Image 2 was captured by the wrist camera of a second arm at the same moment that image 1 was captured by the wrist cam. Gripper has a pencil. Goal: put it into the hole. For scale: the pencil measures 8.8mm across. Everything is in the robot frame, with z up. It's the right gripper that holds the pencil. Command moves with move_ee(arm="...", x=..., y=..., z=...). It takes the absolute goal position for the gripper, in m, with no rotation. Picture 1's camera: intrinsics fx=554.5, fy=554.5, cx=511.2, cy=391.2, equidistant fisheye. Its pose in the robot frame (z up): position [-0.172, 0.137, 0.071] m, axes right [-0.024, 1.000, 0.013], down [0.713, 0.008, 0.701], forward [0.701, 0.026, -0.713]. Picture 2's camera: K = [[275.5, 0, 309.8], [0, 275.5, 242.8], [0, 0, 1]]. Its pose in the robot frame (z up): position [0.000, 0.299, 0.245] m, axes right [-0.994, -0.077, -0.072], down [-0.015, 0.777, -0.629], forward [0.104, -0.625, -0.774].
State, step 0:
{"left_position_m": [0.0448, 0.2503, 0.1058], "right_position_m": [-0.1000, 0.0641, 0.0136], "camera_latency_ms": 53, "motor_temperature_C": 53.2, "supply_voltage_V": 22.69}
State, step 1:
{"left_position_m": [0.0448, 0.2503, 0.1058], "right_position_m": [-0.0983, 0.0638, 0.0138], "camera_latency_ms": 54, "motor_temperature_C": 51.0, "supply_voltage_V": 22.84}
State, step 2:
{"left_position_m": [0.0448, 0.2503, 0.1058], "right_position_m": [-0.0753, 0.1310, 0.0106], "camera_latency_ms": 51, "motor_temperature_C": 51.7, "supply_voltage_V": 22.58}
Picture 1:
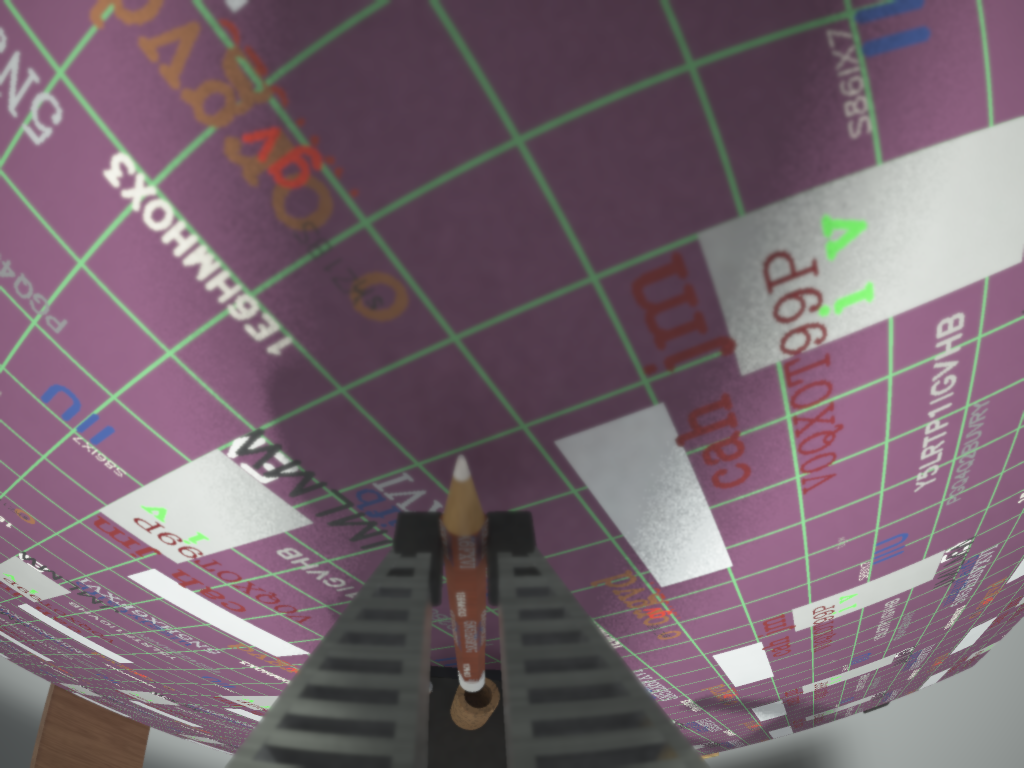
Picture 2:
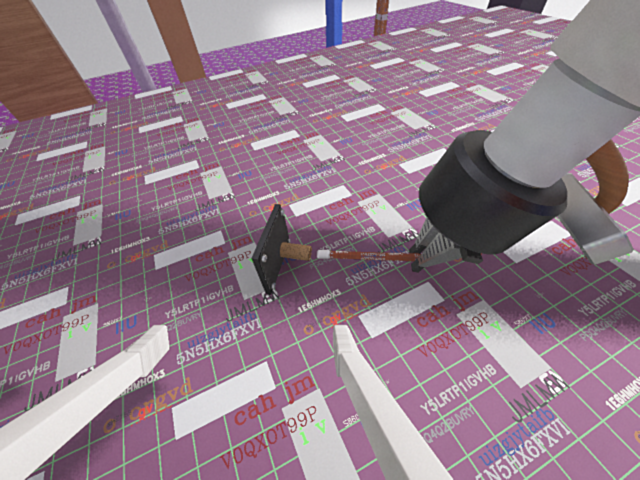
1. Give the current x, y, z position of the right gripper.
[-0.0753, 0.1310, 0.0106]

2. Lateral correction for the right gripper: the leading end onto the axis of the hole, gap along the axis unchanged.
move_ee(arm="right", x=-0.0749, y=0.1340, z=0.0141)

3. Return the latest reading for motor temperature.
51.7 C

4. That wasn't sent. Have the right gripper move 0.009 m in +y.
move_ee(arm="right", x=-0.0753, y=0.1400, z=0.0106)

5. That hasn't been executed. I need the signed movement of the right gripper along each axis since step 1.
[0.0230, 0.0672, -0.0032]
